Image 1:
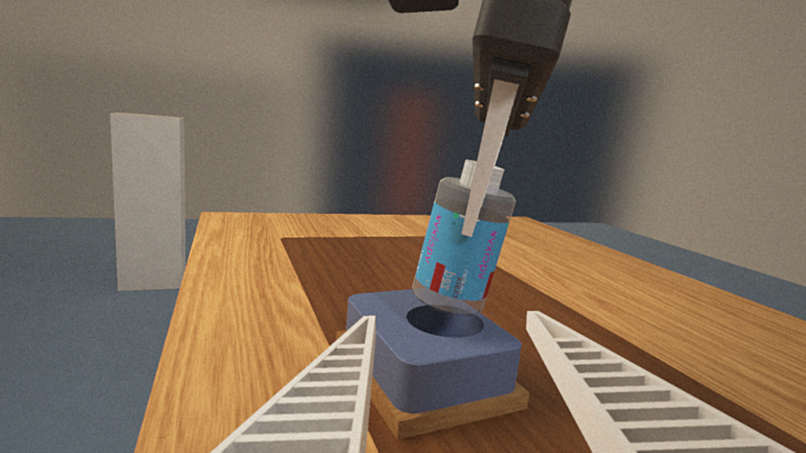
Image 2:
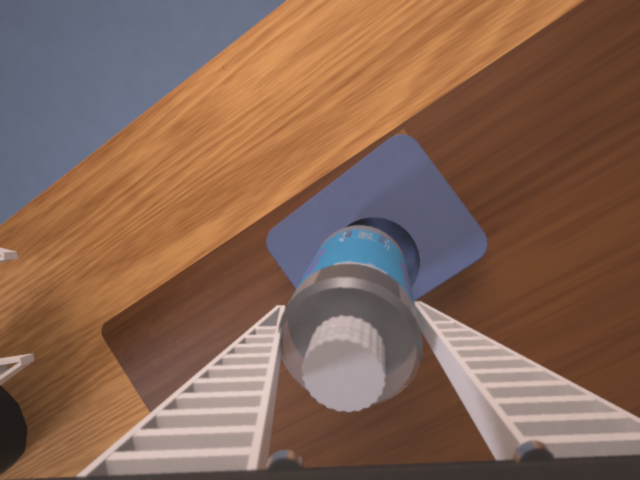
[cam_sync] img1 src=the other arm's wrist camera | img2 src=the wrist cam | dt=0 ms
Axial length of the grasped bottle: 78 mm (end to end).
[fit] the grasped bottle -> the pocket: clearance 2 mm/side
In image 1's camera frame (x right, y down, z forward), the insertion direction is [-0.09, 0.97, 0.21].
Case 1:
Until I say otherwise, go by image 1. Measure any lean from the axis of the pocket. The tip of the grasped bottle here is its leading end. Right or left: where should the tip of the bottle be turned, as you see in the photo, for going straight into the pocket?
right
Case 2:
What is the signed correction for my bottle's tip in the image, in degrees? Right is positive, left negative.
9°
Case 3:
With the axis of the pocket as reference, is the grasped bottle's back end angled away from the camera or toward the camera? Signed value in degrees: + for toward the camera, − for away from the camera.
1
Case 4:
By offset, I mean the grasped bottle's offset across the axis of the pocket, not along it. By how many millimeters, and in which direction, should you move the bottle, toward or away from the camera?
5.9 mm away from the camera
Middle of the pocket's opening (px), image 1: (445, 319)
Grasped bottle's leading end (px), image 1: (446, 299)
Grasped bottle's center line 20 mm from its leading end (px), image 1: (455, 267)
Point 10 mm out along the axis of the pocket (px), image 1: (446, 303)
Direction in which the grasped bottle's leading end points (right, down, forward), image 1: [-0.24, 0.94, 0.23]
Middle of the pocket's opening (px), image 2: (373, 262)
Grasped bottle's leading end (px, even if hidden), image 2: (359, 267)
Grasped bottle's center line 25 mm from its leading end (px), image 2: (356, 289)
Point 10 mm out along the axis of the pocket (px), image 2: (372, 266)
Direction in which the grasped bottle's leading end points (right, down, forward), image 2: [0.17, -0.26, 0.95]
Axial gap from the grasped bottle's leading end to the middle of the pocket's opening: 14.6 mm
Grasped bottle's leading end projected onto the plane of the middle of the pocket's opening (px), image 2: (361, 262)
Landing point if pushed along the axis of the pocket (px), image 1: (444, 323)
